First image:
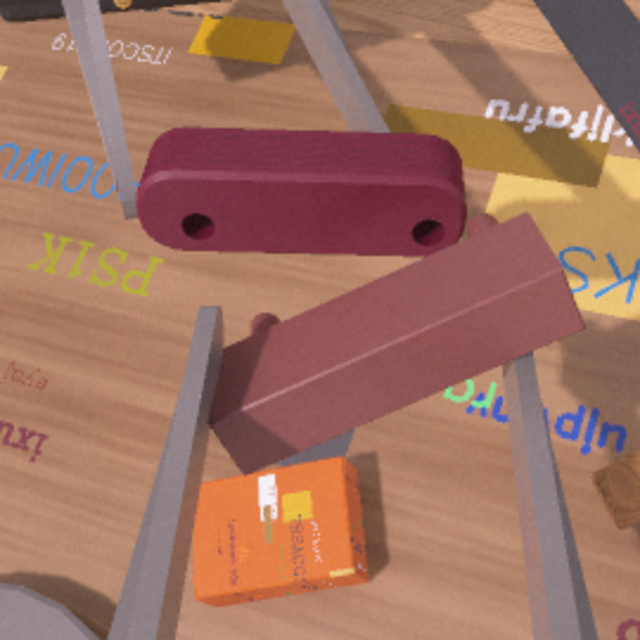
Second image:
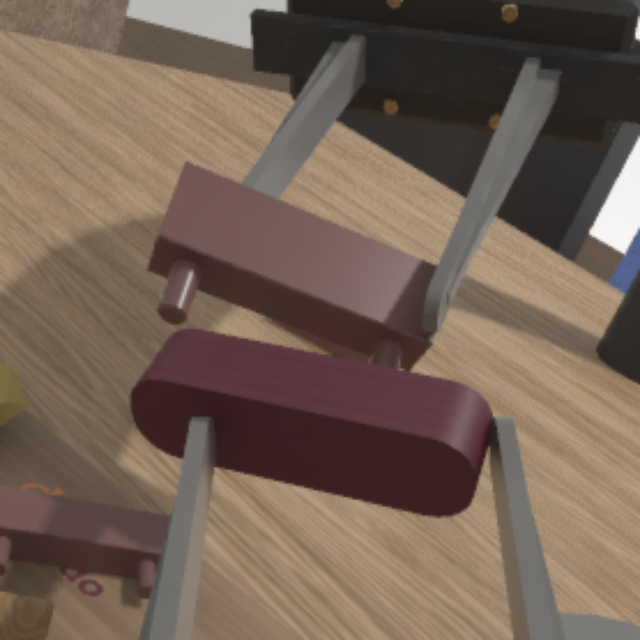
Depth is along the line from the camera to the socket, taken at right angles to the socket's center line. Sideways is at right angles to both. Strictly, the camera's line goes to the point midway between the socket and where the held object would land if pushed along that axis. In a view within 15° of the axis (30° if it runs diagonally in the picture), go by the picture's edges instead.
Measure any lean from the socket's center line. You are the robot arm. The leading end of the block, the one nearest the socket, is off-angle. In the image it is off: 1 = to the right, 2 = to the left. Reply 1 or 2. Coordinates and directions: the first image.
2
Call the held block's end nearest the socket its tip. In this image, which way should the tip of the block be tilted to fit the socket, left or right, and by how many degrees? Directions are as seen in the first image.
Right, 6.2 degrees
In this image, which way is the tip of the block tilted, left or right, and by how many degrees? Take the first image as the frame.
Left, 6.2 degrees
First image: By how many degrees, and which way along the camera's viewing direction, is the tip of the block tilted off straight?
13.6° away from the camera
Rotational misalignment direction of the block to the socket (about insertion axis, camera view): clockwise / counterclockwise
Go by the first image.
counterclockwise
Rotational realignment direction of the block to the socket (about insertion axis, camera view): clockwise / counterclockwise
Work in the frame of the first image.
clockwise
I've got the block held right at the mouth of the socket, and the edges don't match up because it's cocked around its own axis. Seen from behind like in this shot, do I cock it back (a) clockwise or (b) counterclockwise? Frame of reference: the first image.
a
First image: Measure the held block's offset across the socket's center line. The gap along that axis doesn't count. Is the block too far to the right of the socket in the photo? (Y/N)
Y
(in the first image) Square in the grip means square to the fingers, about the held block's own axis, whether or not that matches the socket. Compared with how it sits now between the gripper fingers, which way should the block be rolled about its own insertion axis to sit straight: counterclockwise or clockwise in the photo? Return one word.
clockwise
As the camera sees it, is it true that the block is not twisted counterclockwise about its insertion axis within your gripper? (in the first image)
No
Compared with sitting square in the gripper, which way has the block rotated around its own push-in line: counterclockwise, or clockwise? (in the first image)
It has rotated counterclockwise, by 25.6 degrees.
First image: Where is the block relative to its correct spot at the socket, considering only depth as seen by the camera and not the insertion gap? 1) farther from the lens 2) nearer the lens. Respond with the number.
1
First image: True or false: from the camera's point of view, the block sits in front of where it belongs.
False
